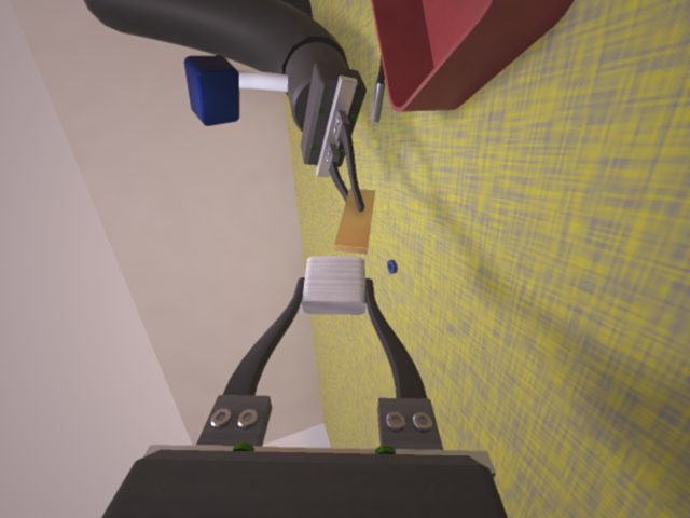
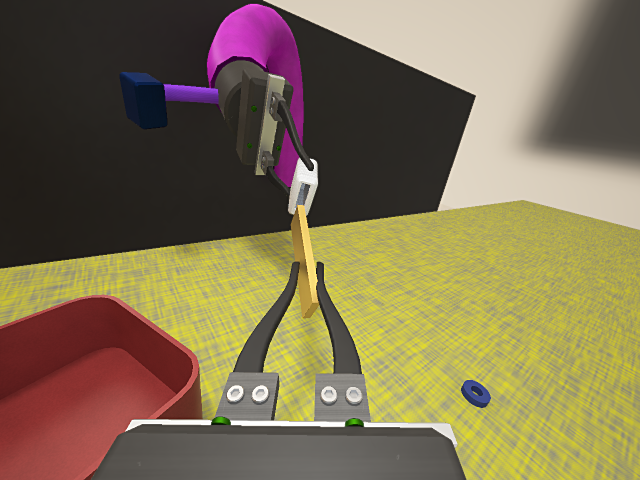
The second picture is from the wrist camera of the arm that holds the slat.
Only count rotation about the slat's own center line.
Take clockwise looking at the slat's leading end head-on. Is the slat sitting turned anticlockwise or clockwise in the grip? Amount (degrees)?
18° anticlockwise
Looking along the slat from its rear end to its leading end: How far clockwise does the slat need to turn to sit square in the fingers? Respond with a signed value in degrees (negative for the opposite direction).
-18
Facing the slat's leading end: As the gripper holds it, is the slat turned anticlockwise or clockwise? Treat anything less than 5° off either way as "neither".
Anticlockwise
